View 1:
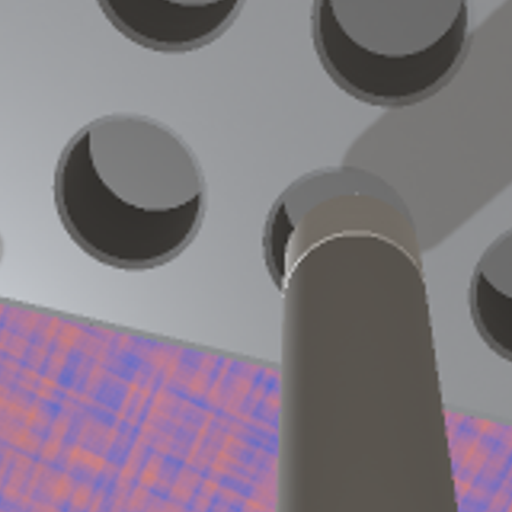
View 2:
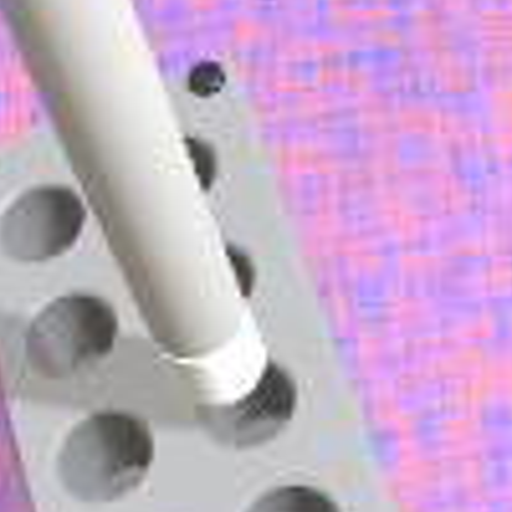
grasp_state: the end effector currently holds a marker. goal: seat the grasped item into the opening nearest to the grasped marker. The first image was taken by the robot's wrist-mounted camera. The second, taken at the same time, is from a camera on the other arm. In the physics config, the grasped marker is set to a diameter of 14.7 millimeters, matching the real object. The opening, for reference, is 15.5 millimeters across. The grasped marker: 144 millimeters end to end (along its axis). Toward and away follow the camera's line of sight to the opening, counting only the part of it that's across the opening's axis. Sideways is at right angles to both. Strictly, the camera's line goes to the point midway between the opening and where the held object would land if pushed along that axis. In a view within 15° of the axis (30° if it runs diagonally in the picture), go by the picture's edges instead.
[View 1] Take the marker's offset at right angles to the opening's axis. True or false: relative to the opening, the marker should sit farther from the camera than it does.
True
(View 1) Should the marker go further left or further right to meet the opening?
left
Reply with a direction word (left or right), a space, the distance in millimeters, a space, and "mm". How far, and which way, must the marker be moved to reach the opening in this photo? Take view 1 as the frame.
left 1.7 mm
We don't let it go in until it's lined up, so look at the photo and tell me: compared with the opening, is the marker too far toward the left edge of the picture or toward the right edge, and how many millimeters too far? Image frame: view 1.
Toward the right edge, 1.7 mm
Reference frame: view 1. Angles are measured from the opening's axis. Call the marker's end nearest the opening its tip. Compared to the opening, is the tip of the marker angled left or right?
Left.
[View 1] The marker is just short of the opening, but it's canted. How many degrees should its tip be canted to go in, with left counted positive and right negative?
-3.3°
